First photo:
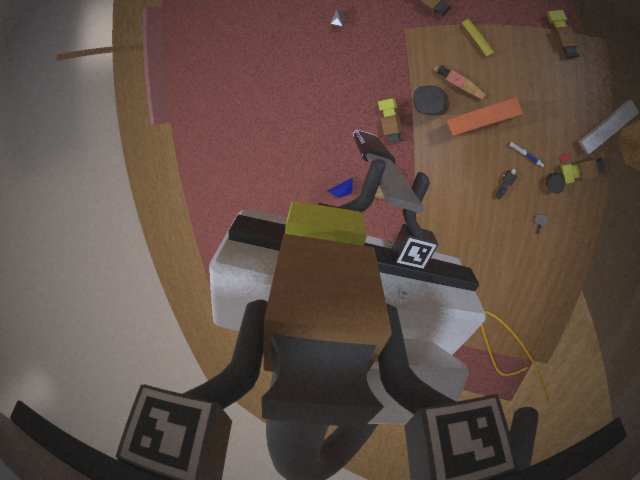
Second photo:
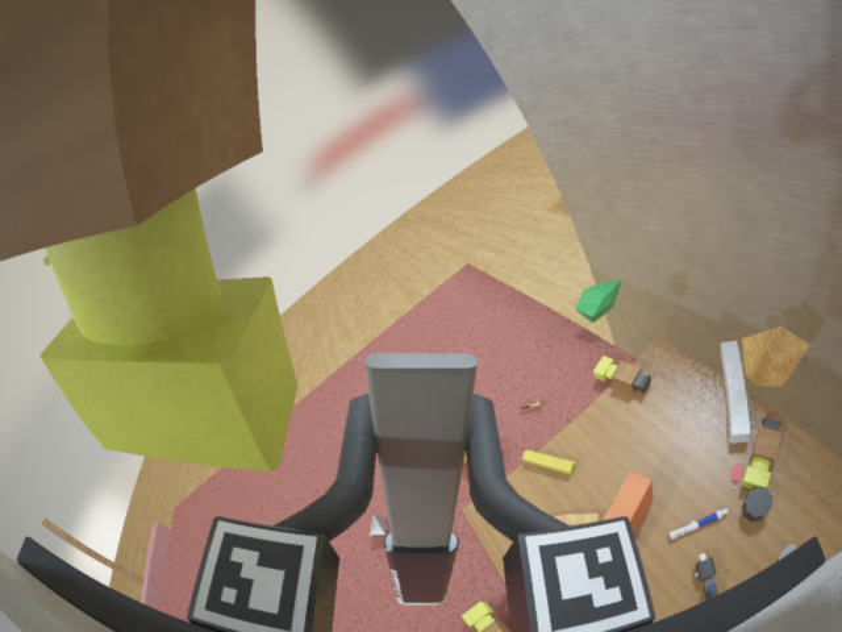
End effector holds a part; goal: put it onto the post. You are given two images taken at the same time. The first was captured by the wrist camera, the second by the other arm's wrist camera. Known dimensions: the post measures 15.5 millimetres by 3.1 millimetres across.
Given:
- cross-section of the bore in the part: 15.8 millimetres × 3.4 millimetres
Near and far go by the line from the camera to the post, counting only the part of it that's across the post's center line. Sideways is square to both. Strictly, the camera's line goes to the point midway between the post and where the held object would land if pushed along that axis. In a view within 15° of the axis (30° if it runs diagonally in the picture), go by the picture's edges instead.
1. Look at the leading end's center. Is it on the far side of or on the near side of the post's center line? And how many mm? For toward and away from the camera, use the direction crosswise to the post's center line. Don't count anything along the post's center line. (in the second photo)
near side, 2 mm
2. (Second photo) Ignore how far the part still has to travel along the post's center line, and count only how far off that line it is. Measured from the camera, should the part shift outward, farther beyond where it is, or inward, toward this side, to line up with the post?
Outward
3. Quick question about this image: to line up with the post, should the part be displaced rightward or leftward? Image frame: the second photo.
It should be displaced rightward.
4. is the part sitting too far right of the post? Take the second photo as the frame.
no
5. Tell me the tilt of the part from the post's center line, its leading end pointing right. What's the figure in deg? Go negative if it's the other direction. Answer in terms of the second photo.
-0.3
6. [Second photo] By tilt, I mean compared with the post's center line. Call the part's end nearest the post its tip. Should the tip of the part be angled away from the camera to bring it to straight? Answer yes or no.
no
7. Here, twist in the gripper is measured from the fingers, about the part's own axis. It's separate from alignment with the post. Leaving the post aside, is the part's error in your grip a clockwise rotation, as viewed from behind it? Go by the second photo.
Yes
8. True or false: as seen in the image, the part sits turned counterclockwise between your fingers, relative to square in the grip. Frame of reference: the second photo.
False
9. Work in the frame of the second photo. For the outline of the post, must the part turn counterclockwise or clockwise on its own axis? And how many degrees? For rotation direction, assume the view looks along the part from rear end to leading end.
clockwise, 3.9°
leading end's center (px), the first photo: (324, 221)
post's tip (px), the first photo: (405, 205)
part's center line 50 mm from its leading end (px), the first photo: (321, 335)
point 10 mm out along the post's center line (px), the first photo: (412, 217)
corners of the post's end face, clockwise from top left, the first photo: (388, 195), (425, 206), (422, 213), (385, 203)
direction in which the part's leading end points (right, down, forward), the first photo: [0.03, -0.59, 0.81]
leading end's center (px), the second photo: (194, 418)
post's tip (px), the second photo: (421, 360)
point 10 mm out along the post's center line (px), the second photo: (421, 296)
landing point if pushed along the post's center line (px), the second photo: (198, 426)
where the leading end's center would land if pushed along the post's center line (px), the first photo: (324, 219)
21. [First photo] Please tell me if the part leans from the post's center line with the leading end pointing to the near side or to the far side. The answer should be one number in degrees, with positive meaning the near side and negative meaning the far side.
2.3
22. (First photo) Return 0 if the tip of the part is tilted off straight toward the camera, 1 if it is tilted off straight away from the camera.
0
